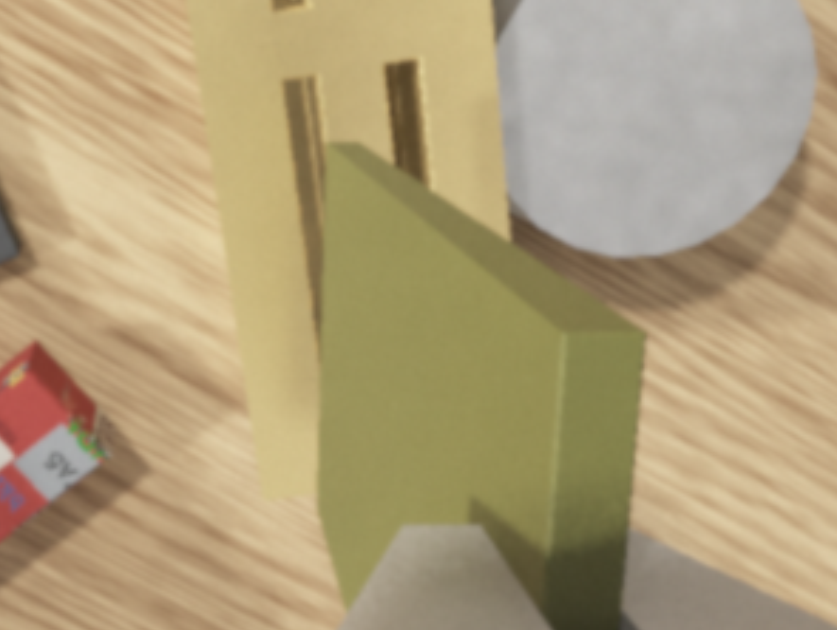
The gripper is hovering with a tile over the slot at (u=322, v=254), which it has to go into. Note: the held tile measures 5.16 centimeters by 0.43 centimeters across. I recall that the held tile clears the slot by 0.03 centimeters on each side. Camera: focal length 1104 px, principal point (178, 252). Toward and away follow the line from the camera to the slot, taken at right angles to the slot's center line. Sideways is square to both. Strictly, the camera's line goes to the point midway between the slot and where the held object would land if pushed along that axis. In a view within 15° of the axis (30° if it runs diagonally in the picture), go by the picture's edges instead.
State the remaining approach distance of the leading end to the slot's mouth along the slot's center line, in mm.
14 mm

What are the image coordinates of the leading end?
(336, 330)

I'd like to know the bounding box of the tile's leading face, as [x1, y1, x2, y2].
[315, 141, 358, 506]

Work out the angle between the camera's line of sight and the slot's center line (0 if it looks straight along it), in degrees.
17°

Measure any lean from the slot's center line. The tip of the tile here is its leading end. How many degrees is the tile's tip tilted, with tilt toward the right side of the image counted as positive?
-2°

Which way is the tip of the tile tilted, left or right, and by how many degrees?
Left, 2 degrees

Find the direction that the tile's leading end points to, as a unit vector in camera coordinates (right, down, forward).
[0.00, -0.20, 0.98]

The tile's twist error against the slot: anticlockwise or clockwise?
The twist error is clockwise.

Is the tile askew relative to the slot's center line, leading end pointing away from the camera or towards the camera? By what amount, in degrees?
away, 4°

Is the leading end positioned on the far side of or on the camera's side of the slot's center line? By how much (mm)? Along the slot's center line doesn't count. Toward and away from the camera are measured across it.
far side, 7 mm

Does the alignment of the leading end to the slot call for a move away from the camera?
no

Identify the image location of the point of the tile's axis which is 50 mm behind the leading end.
(412, 478)

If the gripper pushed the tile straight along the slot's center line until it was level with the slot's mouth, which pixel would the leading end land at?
(323, 299)
